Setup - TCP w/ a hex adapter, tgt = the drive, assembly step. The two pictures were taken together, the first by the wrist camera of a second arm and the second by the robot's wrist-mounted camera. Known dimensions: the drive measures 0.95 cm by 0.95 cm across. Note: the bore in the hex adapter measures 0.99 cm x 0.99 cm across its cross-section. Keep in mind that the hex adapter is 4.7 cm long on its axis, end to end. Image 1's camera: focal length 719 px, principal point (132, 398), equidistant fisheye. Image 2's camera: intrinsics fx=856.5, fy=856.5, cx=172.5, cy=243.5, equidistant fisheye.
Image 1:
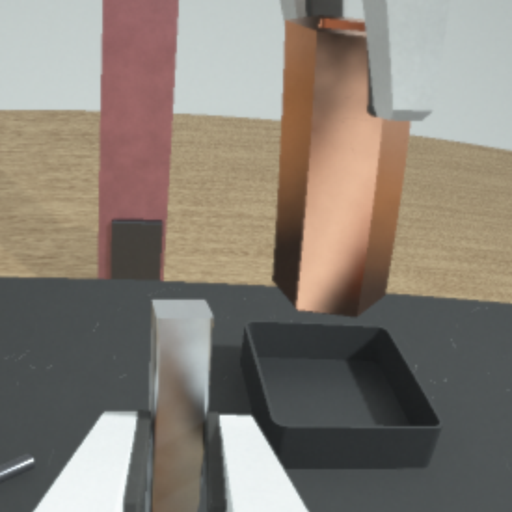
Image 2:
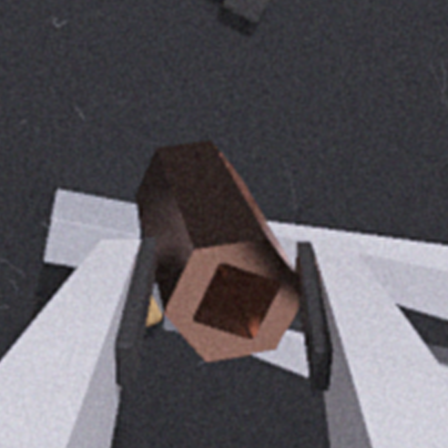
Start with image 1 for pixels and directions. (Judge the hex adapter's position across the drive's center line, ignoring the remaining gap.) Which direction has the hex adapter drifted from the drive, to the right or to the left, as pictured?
It has drifted to the right.
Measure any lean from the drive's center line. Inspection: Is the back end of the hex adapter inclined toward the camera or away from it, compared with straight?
The back end is inclined 12.4° toward the camera.
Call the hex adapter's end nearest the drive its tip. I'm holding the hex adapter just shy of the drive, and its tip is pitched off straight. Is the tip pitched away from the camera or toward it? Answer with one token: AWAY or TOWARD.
AWAY
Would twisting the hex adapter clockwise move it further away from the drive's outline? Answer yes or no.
Yes
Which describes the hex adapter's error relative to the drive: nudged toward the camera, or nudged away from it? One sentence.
It's nudged away from the camera.
